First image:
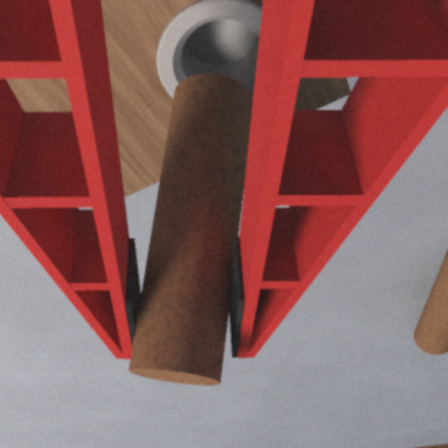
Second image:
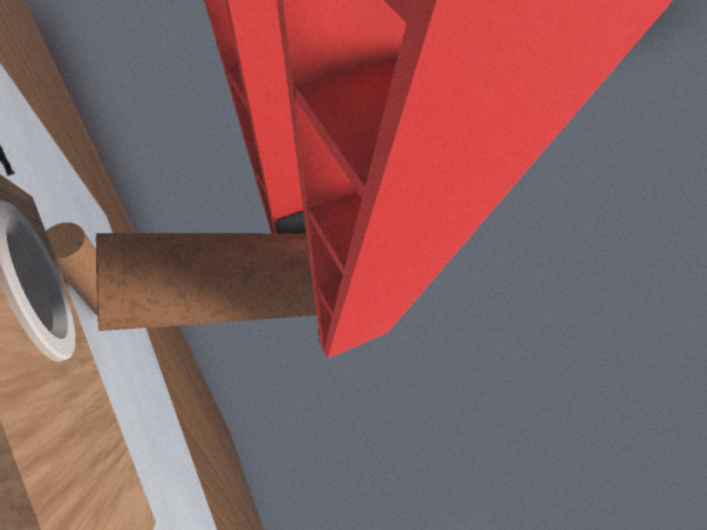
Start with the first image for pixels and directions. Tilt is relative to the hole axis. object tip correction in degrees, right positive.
-10
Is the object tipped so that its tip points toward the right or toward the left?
Its tip points toward the right.
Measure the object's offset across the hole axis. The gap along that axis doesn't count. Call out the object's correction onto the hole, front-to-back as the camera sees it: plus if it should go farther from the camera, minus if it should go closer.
-3.0 mm
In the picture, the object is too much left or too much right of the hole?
Too much left
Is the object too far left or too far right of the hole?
left
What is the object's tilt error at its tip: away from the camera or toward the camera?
The tip is off by 19° toward the camera.
